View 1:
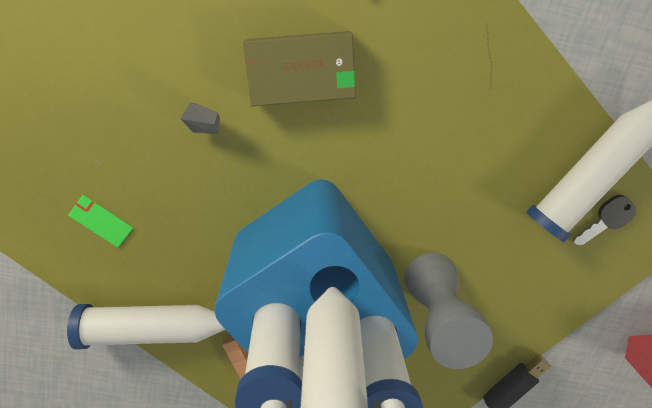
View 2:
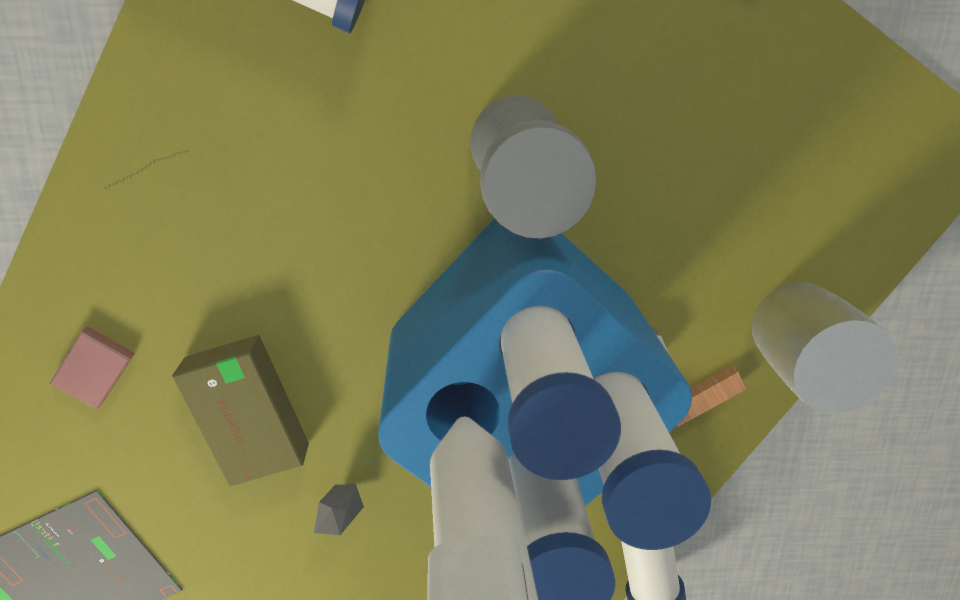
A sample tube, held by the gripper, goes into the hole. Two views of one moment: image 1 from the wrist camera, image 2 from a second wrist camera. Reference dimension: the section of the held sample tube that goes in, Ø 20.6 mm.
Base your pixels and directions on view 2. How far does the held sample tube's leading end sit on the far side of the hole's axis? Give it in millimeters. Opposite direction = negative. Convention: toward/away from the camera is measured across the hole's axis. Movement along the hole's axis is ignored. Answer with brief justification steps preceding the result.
View 2: tip at (464, 424), hole at (463, 414)
View 1: tip at (332, 292), hole at (334, 287)
Let g be the gap along the axis, d the offset away from view 2's camera, and s the offset to the right in view 2
s ≈ 0.0 mm
In view 2 it looks 2.7 mm out along the axis: 0.51 g + 0.86 d = 2.7
In view 1 it looks 1.7 mm out along the axis: 0.52 g - 0.22 d + 0.82 s = 1.7
Solving: g = 3.7 mm, d = 1.0 mm
Final answer: 1.0
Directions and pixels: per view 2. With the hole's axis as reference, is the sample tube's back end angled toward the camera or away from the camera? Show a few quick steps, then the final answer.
Tip at (464, 424)
30 mm back along its center line: (473, 492)
If it were straight, that would be at (468, 488)
The difference has a component of 4.1 px away from the camera
At about 3.33 px/mm, that's 4.1 / 3.33 = 1.2 mm
Its back end leans asin(1.2 / 30) = 2° that way, so its tip points toward the camera
Final answer: away
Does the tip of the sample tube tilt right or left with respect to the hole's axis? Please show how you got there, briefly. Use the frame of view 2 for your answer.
Tip at (464, 424)
30 mm back along its center line: (473, 492)
If it were straight, that would be at (468, 488)
The difference has a component of 4.0 px right
At about 4.02 px/mm, that's 4.0 / 4.02 = 1.0 mm
Its back end leans asin(1.0 / 30) = 2° that way, so its tip points left
Final answer: left
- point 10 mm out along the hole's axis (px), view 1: (335, 300)
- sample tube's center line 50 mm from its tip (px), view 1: (333, 376)
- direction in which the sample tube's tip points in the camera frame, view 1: [0.01, -0.40, 0.92]
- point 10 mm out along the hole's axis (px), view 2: (464, 433)
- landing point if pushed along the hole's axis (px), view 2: (463, 417)
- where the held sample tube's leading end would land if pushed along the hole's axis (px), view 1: (332, 287)
